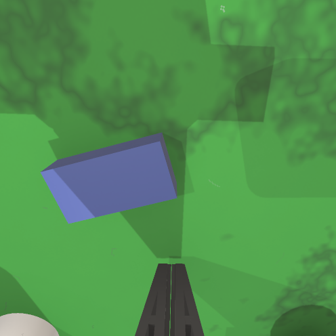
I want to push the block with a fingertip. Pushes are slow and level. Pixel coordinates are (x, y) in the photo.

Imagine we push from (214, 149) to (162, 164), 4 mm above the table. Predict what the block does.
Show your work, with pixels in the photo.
In the photo, it goes mostly left.
The center of mass is at (115, 178).
The push's line passes through the center of mass.
Pushing left, through the center of mass, slides it with almost no turn.
Answer: It slides along with almost no turn.
